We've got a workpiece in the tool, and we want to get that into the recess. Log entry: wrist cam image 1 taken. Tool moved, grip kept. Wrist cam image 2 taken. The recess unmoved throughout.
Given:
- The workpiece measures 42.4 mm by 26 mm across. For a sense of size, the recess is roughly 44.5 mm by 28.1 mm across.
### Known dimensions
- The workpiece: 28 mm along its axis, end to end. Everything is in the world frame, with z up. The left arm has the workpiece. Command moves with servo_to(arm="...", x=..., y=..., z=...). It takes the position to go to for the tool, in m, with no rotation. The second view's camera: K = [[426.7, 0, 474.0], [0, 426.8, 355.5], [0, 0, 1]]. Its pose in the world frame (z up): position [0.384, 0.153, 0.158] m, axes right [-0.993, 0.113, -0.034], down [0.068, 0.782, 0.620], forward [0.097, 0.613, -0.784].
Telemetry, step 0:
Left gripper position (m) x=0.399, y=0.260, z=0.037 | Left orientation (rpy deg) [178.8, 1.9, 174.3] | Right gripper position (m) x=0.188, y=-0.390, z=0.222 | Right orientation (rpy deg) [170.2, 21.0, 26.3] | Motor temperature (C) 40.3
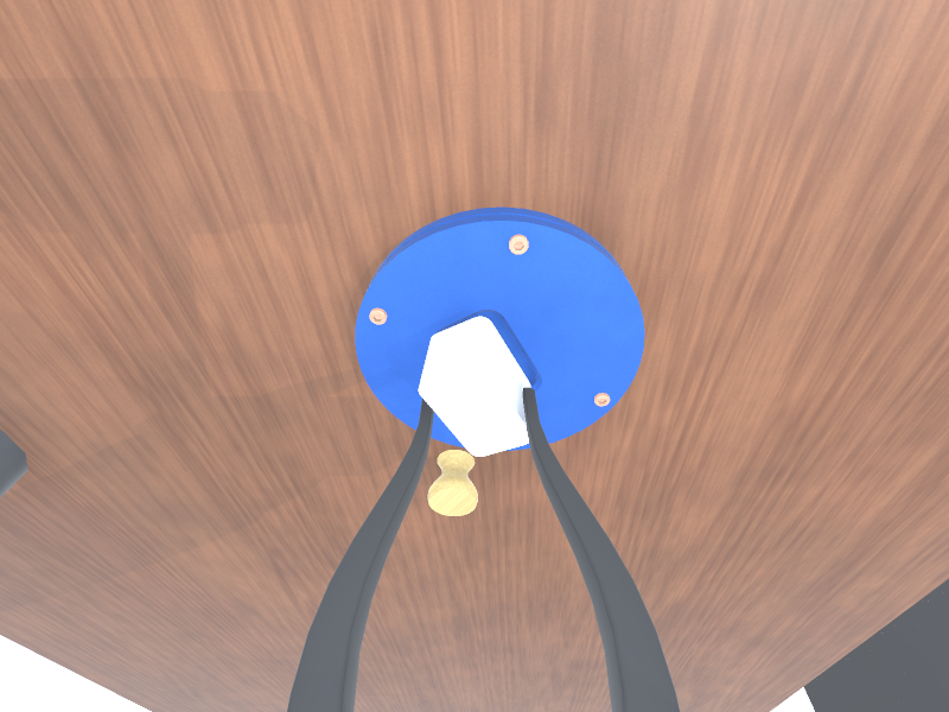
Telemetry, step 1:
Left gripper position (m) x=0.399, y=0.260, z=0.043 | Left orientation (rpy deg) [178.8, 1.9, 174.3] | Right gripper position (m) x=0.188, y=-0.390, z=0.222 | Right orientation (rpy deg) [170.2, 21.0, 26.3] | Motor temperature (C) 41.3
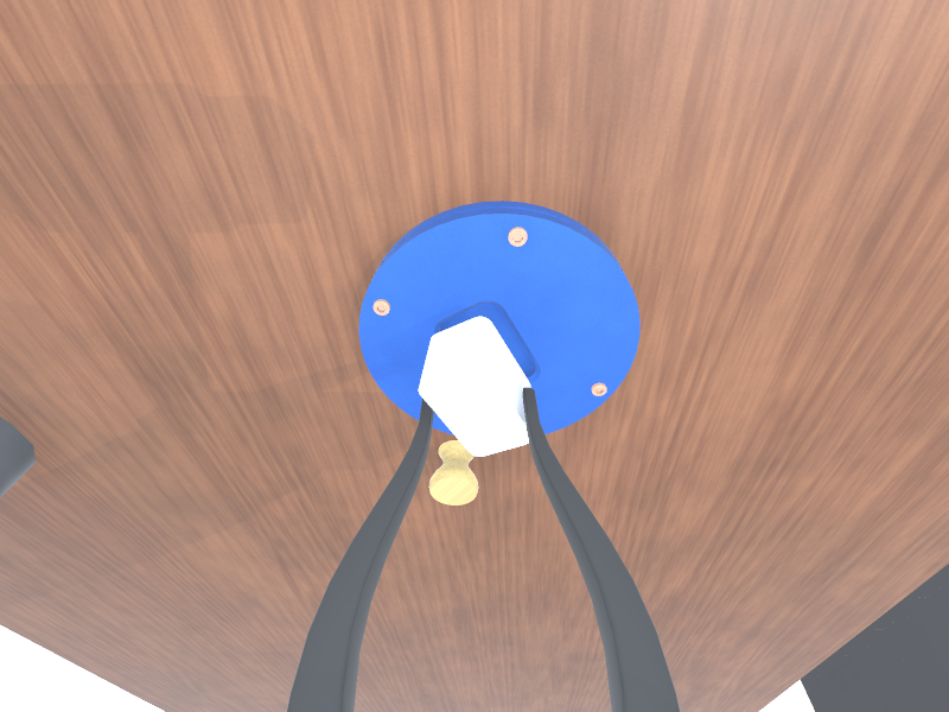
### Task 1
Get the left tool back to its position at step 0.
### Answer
servo_to(arm="left", x=0.399, y=0.260, z=0.037)
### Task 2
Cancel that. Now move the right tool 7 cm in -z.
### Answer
servo_to(arm="right", x=0.188, y=-0.390, z=0.152)
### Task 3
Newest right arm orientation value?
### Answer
[170.2, 21.0, 26.3]
